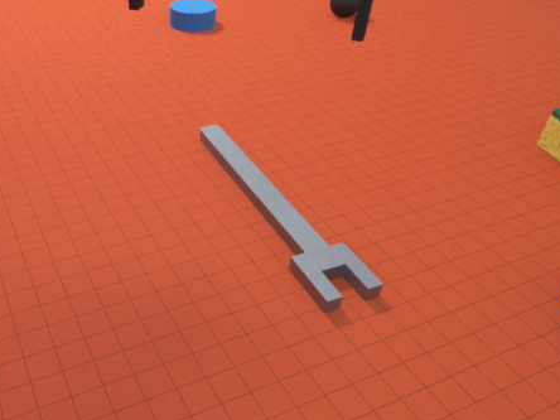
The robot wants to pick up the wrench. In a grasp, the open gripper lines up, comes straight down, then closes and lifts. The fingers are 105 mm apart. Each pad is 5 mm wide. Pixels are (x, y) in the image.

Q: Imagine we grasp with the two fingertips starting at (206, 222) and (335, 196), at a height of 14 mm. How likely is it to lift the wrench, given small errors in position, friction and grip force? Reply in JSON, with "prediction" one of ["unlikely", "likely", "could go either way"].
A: {"prediction": "unlikely"}
